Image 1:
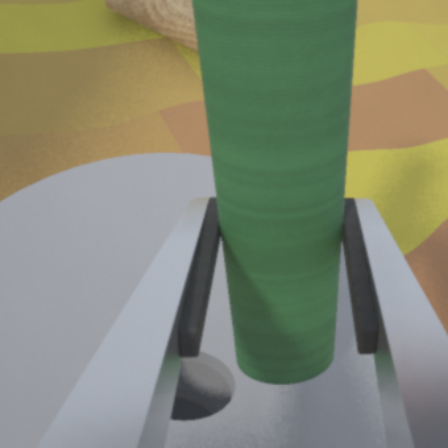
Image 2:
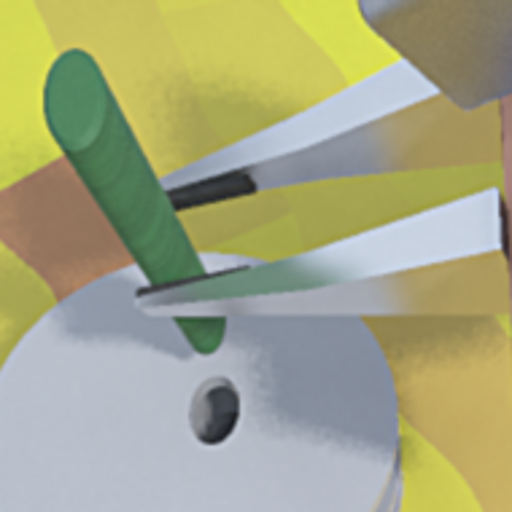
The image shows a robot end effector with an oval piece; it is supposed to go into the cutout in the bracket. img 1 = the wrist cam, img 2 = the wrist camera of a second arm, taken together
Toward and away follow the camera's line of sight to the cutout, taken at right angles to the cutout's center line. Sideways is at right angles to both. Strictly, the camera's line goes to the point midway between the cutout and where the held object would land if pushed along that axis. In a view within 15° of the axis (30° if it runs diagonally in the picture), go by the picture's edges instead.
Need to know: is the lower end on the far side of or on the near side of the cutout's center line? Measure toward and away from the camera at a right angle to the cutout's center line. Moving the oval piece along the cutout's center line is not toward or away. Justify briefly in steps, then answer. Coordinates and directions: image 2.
Image 2: lower end at (206, 322), cutout at (214, 410)
Image 1: lower end at (285, 358), cutout at (182, 382)
Let g be the gap along the axis, d the offset away from image 2's camera, and s the offset to the right in image 2
s ≈ 6.2 mm
In image 2 it looks 22.7 mm out along the axis: 0.57 g + 0.82 d - 0.02 s = 22.7
In image 1 it looks 19.2 mm across the axis (right is positive): 0.91 d + 0.42 s = 19.2
Solving: g = 13.8 mm, d = 18.2 mm
Answer: Far side
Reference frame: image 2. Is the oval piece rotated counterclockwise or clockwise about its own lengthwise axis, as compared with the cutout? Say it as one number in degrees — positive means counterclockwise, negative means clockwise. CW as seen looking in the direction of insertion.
+3
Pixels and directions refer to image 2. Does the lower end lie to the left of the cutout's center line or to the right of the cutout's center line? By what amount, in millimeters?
6.2 mm right
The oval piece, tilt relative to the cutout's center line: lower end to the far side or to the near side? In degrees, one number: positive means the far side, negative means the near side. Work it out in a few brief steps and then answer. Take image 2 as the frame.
Lower end at (206, 322)
50 mm back along its center line: (151, 230)
If it were straight, that would be at (157, 184)
The difference has a component of 36.9 px to the near side
At about 3.46 px/mm, that's 36.9 / 3.46 = 10.7 mm
Its tail end leans asin(10.7 / 50) = 12° that way, so its lower end points to the far side
Answer: +12
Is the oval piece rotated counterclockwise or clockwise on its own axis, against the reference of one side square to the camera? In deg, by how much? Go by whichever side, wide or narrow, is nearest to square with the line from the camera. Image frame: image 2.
27° clockwise
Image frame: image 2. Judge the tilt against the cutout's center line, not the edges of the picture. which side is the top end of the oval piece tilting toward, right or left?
left
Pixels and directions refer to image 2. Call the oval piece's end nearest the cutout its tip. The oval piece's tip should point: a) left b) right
a
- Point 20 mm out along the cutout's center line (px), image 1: (194, 334)
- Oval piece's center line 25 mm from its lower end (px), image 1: (283, 286)
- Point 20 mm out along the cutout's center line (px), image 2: (198, 368)
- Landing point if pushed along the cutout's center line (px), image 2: (216, 352)
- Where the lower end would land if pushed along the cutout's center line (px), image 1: (272, 388)
